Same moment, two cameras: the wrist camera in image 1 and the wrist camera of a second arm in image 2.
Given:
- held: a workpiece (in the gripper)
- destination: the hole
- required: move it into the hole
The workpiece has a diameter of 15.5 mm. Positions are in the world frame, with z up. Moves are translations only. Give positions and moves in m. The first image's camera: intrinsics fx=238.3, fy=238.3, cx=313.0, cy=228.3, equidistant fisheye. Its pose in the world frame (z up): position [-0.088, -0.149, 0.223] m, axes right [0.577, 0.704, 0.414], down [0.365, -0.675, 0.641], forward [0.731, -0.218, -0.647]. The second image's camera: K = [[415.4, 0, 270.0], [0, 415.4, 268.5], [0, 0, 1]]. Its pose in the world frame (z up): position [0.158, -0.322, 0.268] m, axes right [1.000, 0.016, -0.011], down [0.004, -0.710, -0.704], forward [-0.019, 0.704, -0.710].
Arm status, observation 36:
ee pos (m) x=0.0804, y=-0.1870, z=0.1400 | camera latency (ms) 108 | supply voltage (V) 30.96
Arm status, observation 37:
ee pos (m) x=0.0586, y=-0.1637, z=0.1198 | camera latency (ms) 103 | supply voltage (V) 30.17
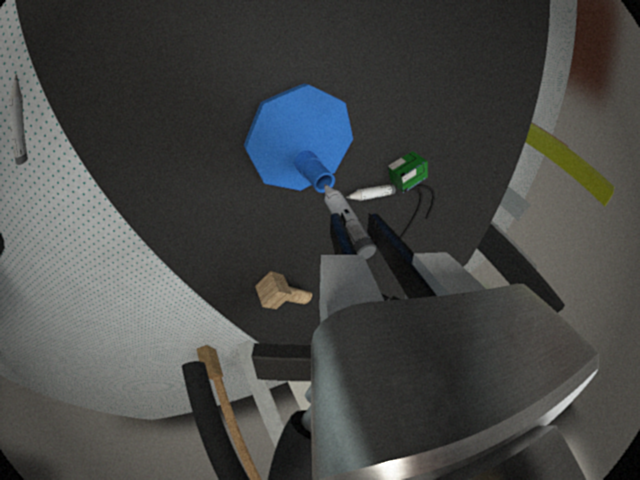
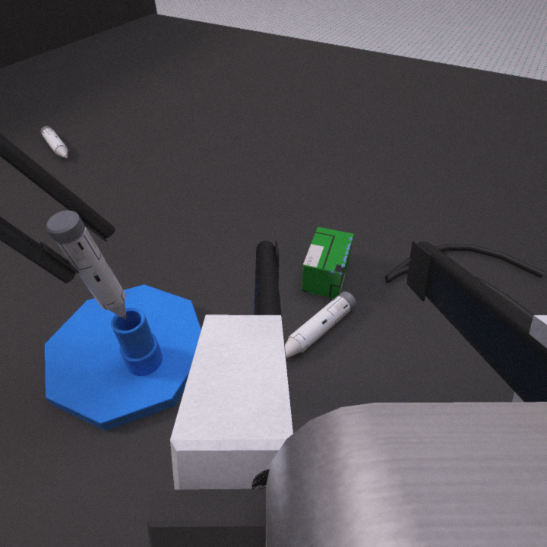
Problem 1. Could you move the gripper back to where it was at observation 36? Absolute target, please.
x=0.0804, y=-0.1870, z=0.1400
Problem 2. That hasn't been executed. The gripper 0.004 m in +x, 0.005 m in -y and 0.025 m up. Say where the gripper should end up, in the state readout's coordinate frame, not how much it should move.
x=0.0626, y=-0.1687, z=0.1448
